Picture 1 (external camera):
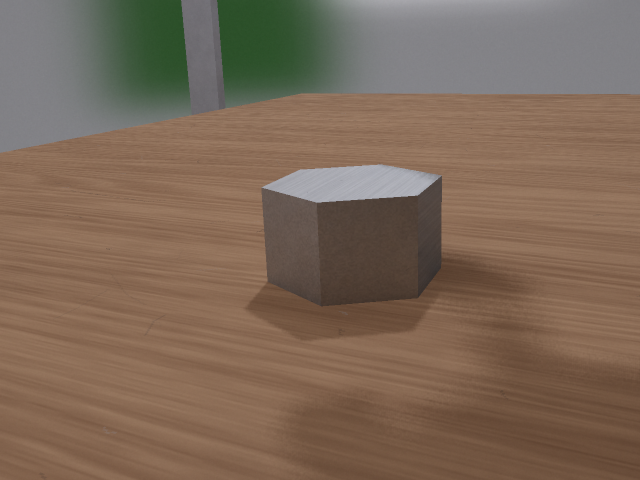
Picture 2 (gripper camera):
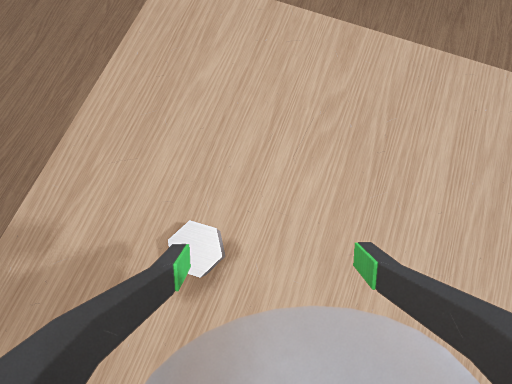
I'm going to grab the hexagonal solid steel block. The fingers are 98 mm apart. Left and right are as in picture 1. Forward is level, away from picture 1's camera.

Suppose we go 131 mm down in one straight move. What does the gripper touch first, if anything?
The hexagonal solid steel block
